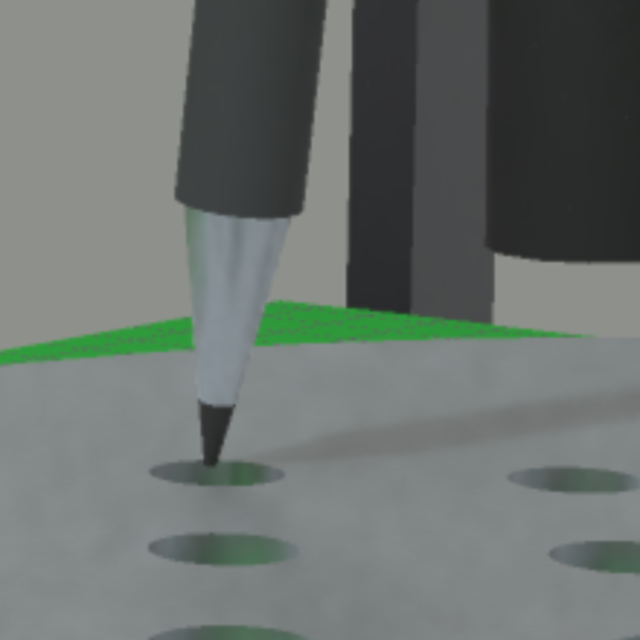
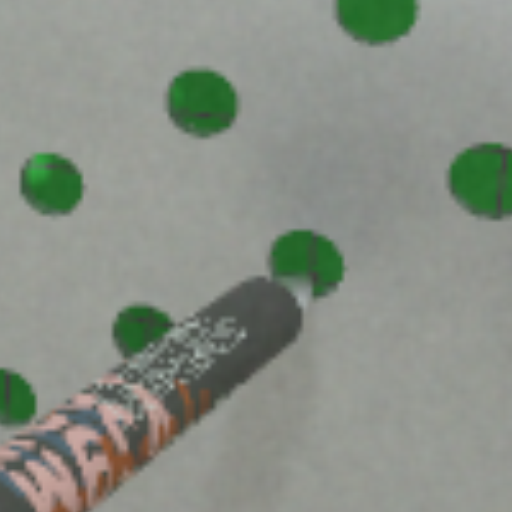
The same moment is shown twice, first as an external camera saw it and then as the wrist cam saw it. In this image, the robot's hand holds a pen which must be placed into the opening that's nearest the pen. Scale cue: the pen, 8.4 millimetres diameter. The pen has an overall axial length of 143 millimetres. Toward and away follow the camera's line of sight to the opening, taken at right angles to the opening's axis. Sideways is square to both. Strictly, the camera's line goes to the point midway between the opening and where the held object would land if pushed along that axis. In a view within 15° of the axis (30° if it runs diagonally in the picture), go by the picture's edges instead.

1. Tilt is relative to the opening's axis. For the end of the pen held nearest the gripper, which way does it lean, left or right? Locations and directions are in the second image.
left
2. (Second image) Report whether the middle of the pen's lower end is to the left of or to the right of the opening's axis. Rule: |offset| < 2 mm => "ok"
ok
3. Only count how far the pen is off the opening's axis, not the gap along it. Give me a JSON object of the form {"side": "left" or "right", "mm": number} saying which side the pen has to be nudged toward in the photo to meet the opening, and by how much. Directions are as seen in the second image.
{"side": "left", "mm": 1.6}
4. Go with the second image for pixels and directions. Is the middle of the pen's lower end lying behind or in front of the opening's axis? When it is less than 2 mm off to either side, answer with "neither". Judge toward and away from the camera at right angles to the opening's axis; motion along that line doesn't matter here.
neither
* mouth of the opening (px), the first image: [217, 472]
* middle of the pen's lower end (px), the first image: [210, 464]
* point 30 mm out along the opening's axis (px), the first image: [226, 11]
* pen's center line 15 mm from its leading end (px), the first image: [234, 243]
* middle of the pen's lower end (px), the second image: [315, 275]
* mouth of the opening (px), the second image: [305, 264]
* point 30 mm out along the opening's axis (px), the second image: [252, 355]
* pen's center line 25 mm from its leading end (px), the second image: [241, 331]
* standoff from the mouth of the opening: 0.2 mm
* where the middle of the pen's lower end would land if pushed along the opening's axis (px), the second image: [315, 274]
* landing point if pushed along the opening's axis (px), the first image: [210, 468]
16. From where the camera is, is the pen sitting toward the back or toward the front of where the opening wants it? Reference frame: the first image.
back
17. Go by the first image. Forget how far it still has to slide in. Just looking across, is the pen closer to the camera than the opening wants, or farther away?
farther away
